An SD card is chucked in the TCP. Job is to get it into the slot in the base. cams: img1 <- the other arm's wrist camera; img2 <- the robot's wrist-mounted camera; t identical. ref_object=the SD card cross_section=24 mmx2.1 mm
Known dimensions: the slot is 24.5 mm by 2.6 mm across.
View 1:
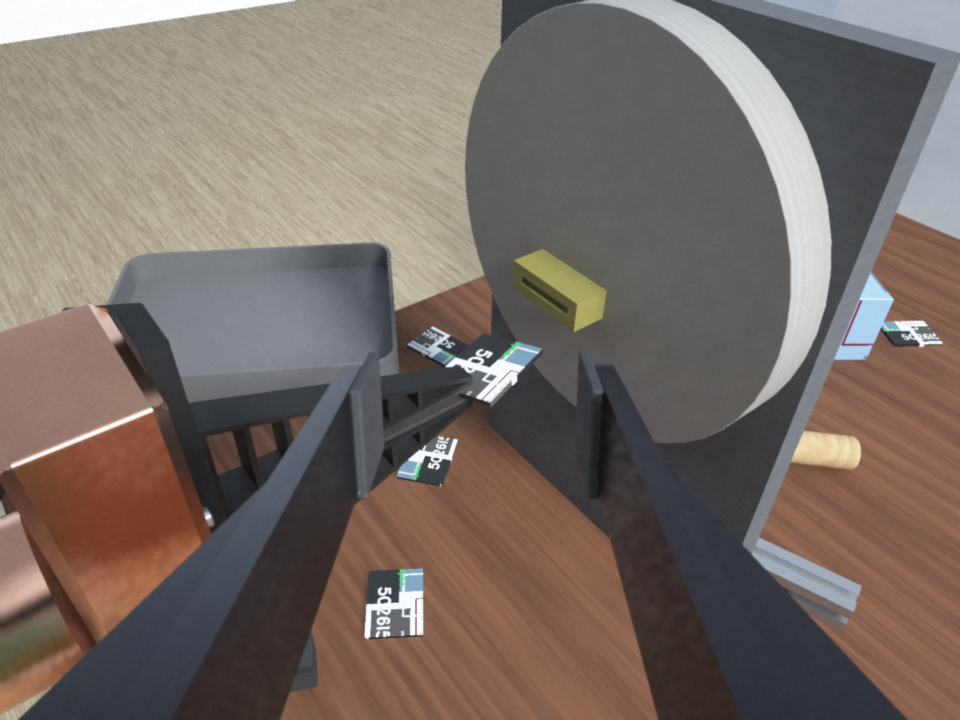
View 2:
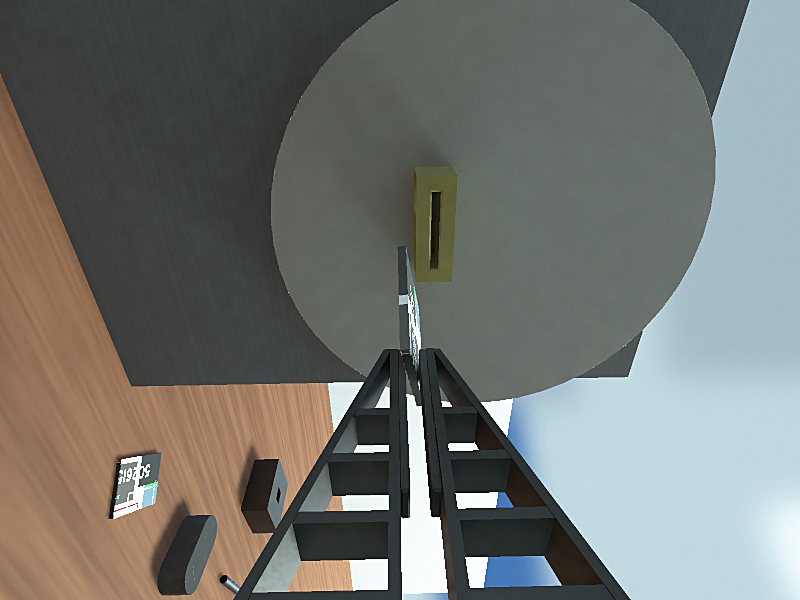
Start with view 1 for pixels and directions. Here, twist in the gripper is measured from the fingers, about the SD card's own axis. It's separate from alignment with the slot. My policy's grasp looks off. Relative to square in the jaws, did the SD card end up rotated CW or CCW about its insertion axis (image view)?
CCW
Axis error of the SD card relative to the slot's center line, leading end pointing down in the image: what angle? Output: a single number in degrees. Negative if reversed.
-13
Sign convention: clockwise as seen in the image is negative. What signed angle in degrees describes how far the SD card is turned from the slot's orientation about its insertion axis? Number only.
9
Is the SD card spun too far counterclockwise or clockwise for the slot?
Counterclockwise
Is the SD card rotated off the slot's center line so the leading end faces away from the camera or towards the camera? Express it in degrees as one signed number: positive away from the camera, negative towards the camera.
+14
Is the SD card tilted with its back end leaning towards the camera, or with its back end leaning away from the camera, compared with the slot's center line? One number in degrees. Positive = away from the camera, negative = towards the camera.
-14
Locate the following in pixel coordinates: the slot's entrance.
[543, 295]
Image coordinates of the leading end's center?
[512, 342]
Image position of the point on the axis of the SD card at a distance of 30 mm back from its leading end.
[462, 390]
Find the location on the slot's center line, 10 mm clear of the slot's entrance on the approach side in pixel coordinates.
[521, 304]
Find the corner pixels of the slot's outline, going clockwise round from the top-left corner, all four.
[521, 276], [566, 308], [565, 314], [520, 282]
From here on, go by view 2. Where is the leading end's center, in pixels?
[408, 278]
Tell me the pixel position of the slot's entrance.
[435, 232]
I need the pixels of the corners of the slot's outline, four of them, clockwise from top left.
[432, 192], [441, 192], [438, 268], [430, 269]
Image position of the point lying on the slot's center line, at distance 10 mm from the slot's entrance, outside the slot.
[438, 244]
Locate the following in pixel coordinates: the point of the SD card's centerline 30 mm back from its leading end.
[413, 373]
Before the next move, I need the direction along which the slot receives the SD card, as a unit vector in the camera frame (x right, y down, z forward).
[-0.02, -0.48, 0.88]
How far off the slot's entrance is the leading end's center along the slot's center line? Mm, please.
19 mm
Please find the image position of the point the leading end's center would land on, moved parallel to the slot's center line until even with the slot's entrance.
[406, 252]
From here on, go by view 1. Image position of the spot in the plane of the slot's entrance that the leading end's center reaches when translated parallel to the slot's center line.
[553, 324]
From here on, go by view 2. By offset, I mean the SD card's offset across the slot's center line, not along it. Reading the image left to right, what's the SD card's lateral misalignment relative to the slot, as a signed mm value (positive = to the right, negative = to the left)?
-10 mm
